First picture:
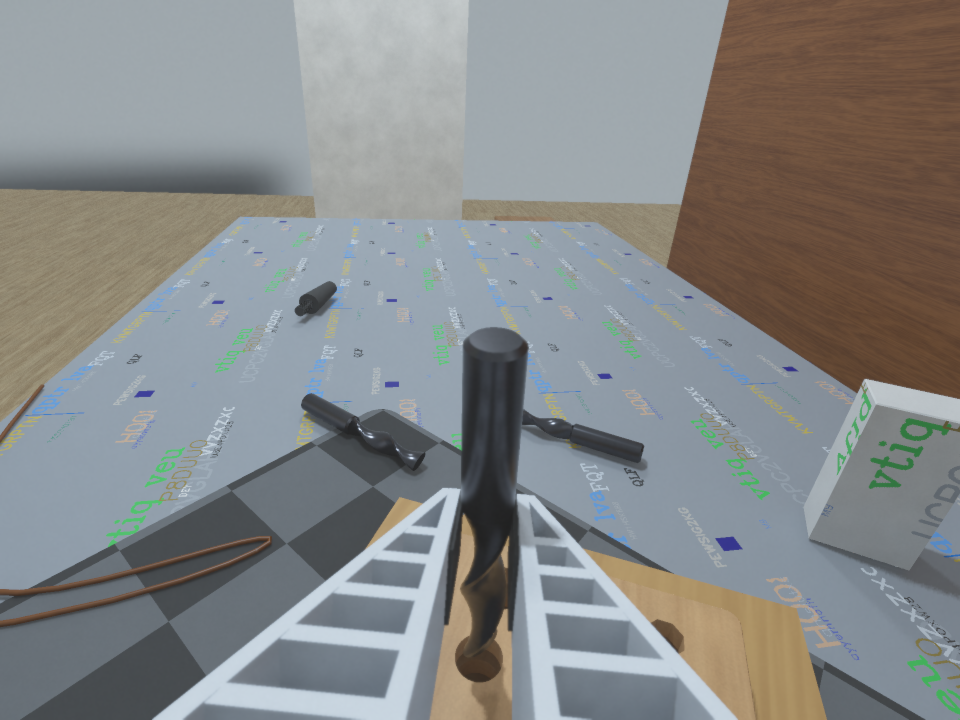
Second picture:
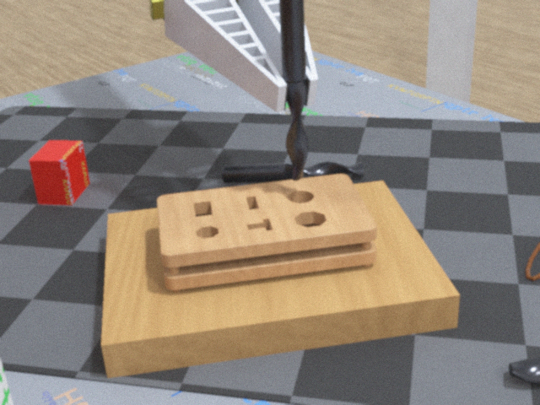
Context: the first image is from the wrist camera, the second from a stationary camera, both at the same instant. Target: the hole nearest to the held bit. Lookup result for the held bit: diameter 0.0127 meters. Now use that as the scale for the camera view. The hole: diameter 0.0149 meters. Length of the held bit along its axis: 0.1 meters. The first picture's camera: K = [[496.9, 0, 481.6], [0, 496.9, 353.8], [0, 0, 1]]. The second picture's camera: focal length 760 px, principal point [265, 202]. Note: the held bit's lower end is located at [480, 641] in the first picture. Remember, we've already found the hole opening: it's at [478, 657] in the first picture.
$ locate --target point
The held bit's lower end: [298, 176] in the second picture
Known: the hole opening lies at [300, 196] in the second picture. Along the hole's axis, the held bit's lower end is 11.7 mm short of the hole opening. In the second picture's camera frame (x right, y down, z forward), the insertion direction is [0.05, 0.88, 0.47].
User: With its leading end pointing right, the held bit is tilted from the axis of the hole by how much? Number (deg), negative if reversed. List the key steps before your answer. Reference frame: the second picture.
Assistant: Leading end at [298, 176]
50 mm back along its center line: [294, 89]
If it were straight, that would be at [295, 91]
The difference has a component of 0.2 px left
At about 1.9 px/mm, that's 0.2 / 1.9 = 0.1 mm
Its back end leans asin(0.1 / 50) = 0° that way
=> 0
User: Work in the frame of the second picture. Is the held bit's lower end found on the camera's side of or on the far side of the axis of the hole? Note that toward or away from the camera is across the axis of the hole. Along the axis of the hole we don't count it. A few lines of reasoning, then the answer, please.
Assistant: The second picture: leading end at [298, 176], hole at [300, 196]
The first picture: leading end at [480, 641], hole at [478, 657]
Let g be the gap along the axis, d the offset away from the second picture's camera, and s the offset to the right in the second picture
s ≈ -1.0 mm
In the second picture it looks 11.3 mm out along the axis: 0.88 g + 0.47 d = 11.3
In the first picture it looks 4.0 mm out along the axis: 0.51 g - 0.79 d + 0.34 s = 4.0
Solving: g = 11.7 mm, d = 2.1 mm
=> Far side
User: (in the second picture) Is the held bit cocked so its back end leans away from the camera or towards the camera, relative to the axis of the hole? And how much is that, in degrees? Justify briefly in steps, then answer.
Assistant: Leading end at [298, 176]
50 mm back along its center line: [294, 89]
If it were straight, that would be at [295, 91]
The difference has a component of 1.6 px away from the camera
At about 0.65 px/mm, that's 1.6 / 0.65 = 2.5 mm
Its back end leans asin(2.5 / 50) = 3° that way, so its leading end points towards the camera
=> Away, 3 deg
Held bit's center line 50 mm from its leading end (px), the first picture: [486, 522]
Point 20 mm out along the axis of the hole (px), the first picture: [482, 615]
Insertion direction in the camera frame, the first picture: [-0.05, 0.88, 0.47]
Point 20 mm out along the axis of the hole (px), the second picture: [299, 164]
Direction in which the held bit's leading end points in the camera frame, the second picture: [0.05, 0.90, 0.43]
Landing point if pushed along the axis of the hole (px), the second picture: [298, 195]
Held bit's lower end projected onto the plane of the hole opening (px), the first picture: [478, 664]
